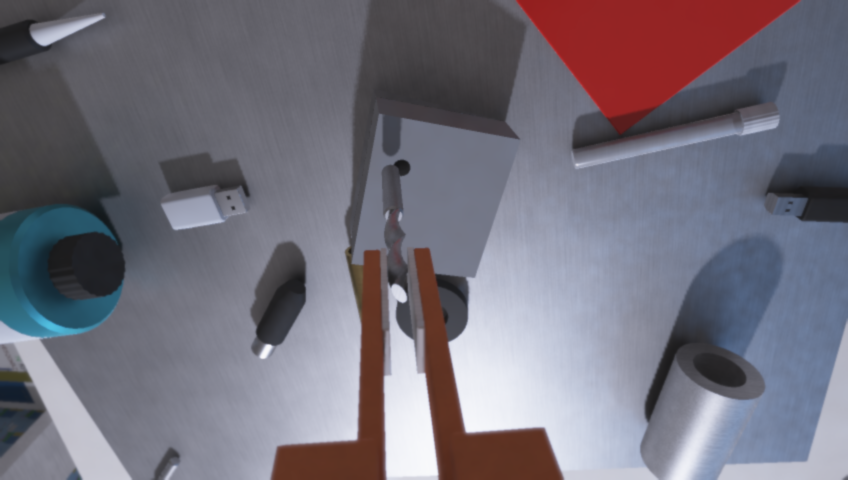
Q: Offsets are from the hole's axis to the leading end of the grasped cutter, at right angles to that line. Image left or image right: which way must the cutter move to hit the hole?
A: Image right
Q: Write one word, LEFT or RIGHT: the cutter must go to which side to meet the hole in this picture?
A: RIGHT
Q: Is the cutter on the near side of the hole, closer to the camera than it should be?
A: Yes
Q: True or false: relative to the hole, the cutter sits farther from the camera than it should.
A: False
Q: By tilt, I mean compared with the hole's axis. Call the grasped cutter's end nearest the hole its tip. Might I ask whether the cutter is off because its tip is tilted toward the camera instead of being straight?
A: Yes
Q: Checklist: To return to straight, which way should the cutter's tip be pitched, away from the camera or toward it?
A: The tip should be pitched 3° away from the camera.
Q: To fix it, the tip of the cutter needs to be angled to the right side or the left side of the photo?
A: It needs to be angled to the left side.
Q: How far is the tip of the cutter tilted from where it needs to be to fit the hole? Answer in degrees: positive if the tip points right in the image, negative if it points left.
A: +3°
